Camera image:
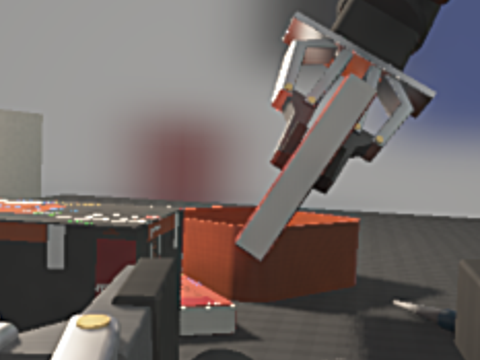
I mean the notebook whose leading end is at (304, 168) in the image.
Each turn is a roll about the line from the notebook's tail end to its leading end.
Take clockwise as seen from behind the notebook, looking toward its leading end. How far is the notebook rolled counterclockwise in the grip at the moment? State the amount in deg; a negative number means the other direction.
4
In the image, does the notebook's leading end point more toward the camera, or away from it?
Toward
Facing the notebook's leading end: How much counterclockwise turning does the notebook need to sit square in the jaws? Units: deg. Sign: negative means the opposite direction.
4
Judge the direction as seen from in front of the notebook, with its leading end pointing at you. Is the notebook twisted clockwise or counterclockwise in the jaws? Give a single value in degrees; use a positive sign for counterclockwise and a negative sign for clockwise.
-4
